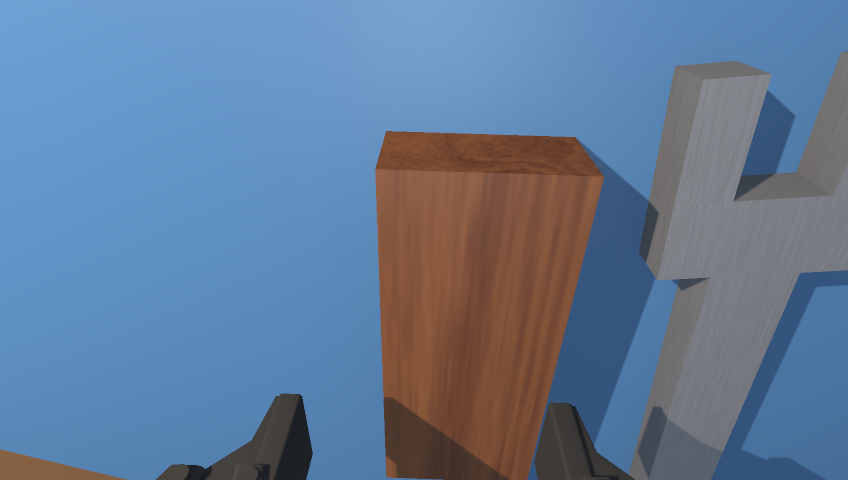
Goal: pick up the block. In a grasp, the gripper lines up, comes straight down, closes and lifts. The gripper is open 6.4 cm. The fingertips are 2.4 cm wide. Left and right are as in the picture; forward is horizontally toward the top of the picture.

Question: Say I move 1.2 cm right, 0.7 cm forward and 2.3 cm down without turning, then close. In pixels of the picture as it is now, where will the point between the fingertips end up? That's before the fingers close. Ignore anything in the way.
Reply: (464, 350)

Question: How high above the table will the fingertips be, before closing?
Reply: 2.1 cm

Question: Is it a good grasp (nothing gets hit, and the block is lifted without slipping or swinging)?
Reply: Yes.

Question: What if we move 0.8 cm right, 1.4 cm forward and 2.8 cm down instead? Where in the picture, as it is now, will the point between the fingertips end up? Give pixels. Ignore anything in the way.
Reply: (450, 323)

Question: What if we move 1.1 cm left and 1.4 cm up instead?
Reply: (380, 479)

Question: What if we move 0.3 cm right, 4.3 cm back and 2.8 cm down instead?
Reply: (435, 434)
